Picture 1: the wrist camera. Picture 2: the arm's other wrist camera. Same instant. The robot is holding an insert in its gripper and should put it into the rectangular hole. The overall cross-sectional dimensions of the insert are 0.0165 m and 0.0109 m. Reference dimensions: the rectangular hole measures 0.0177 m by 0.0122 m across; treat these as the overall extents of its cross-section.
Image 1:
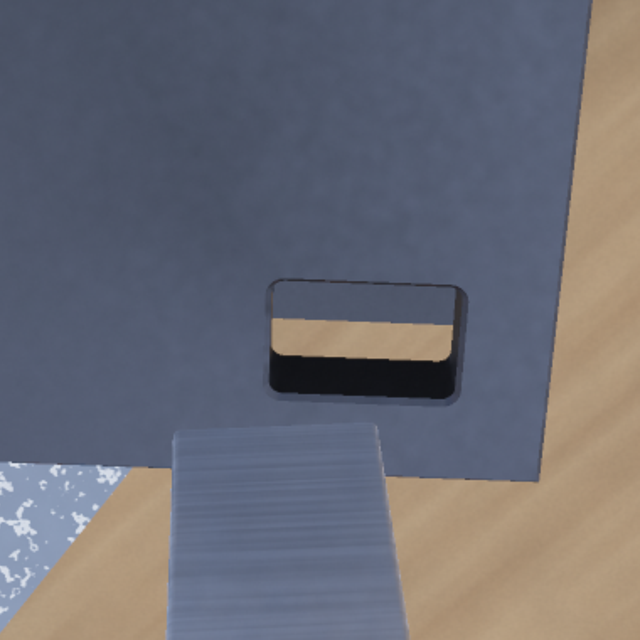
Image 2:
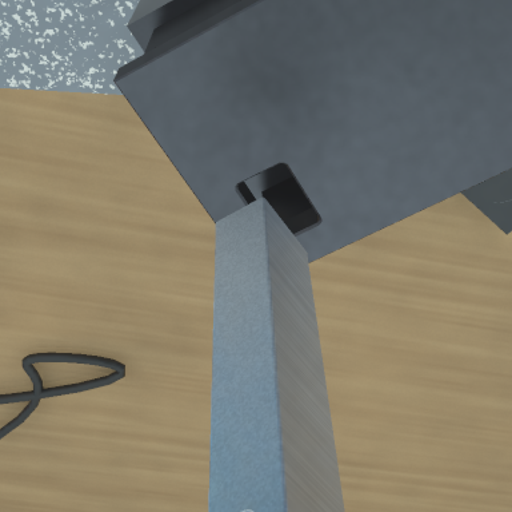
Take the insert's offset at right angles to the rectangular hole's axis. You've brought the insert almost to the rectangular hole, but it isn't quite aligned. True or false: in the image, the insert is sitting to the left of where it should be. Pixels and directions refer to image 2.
True
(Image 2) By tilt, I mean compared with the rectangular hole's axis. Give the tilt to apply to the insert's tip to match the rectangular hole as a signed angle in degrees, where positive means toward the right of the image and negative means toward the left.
+2°
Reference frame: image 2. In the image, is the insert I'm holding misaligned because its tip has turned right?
No
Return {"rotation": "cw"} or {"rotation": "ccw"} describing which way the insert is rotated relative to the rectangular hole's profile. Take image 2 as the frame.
{"rotation": "ccw"}
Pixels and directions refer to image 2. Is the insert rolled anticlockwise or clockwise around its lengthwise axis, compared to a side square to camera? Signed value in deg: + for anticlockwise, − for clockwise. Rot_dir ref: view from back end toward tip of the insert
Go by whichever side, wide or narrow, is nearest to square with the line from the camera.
29
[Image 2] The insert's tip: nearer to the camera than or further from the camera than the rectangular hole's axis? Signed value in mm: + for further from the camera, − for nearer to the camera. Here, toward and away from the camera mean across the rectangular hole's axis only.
-6.5
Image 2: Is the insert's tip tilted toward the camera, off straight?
Yes.
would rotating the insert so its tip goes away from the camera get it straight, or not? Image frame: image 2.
yes
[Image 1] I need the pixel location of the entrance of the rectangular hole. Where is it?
[364, 343]
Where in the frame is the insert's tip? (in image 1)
[276, 478]
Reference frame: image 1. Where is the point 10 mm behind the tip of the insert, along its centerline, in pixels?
[281, 554]
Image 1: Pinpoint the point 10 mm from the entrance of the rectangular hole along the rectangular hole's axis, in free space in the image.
[365, 401]
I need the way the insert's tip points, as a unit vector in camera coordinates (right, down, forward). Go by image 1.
[-0.07, -0.42, 0.90]
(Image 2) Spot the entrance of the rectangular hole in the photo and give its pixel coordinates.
[279, 204]
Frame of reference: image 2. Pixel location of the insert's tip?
[262, 237]
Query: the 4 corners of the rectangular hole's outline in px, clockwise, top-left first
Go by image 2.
[235, 186], [283, 162], [321, 222], [274, 244]
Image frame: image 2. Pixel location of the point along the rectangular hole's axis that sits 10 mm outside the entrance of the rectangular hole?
[280, 230]
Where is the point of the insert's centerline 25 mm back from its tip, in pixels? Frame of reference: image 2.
[268, 333]
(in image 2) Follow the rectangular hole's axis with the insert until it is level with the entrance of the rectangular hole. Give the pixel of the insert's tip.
[261, 180]
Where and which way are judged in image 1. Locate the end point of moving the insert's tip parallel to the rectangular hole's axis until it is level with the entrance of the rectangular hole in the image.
[284, 343]
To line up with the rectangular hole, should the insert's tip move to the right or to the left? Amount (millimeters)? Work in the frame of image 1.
7.5 mm right
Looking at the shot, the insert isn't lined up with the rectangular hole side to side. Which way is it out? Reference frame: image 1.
Left
